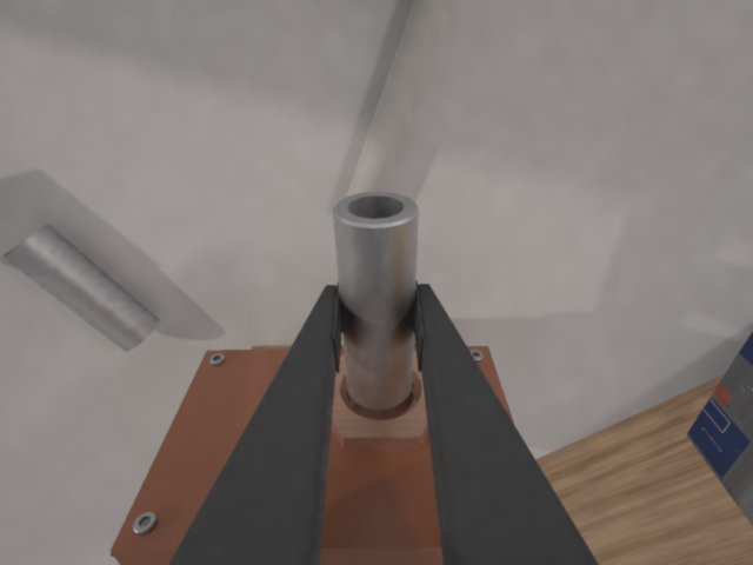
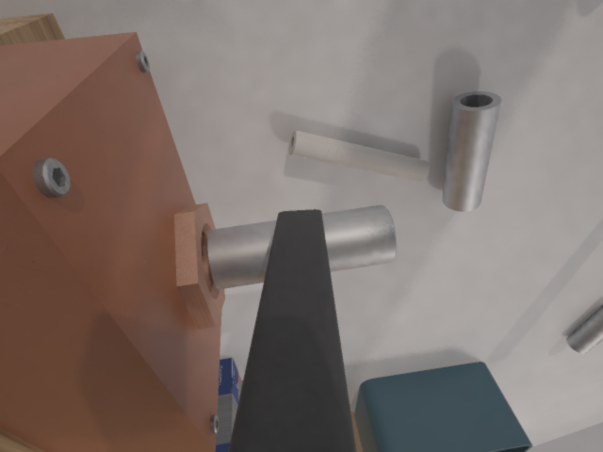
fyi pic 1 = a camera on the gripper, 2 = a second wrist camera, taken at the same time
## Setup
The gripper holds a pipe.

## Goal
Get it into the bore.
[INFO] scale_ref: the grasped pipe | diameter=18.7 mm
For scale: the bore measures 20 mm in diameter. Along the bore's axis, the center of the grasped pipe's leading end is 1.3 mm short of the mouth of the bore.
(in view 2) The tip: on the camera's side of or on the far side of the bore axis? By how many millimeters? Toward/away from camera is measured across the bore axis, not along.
Camera's side, 0.3 mm
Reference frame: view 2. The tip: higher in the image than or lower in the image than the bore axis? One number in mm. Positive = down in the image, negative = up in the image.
-0.3
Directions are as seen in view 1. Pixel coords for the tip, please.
(379, 383)
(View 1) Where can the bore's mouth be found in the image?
(380, 386)
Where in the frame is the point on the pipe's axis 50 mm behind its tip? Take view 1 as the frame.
(376, 226)
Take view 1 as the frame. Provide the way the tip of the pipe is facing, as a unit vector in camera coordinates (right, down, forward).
[0.02, 0.83, 0.55]
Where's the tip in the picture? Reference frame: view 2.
(215, 259)
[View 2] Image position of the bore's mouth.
(211, 260)
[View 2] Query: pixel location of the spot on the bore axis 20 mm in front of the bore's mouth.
(275, 251)
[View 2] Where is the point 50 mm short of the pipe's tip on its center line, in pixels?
(372, 235)
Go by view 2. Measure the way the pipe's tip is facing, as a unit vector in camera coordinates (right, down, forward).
[-0.99, 0.15, -0.06]
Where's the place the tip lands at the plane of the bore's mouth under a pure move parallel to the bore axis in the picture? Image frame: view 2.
(211, 260)
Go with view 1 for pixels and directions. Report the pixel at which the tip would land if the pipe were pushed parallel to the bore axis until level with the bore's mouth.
(379, 386)
